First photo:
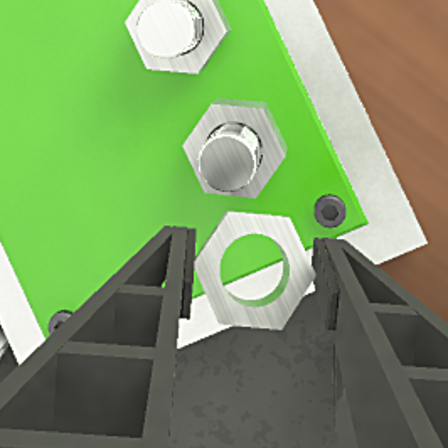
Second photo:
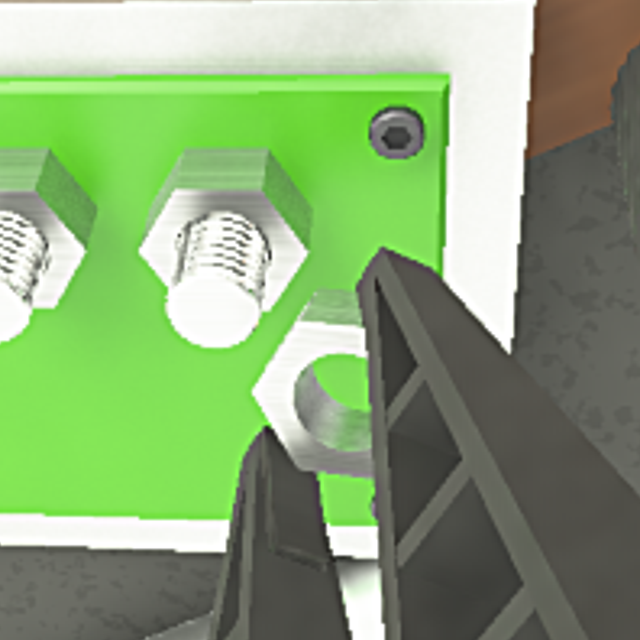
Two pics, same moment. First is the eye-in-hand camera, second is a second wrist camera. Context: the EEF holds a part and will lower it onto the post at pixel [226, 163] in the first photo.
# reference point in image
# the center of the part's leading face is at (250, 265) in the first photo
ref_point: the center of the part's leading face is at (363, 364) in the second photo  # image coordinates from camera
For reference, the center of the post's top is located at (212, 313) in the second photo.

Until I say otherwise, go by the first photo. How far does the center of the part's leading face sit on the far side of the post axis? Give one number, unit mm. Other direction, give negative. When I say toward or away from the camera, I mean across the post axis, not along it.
13

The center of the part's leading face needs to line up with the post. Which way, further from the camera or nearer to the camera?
Nearer

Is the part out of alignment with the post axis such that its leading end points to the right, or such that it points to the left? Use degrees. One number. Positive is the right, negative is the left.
-3.5

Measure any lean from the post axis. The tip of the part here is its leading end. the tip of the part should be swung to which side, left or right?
right

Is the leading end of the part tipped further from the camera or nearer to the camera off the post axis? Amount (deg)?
16.8° further

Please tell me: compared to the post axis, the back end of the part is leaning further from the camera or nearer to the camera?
Nearer
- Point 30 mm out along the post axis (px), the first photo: (199, 214)
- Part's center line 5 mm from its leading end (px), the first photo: (252, 267)
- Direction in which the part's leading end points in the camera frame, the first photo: [-0.04, 0.22, 0.97]
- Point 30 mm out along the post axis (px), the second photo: (175, 528)
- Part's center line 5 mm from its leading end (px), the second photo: (353, 386)
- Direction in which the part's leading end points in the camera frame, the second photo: [0.29, -0.40, 0.87]
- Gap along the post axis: 5 mm
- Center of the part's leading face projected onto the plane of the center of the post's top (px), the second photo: (364, 335)
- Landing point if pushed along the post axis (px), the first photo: (252, 255)

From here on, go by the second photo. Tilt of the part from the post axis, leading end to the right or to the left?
Right

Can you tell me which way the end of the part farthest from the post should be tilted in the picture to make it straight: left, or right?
Right
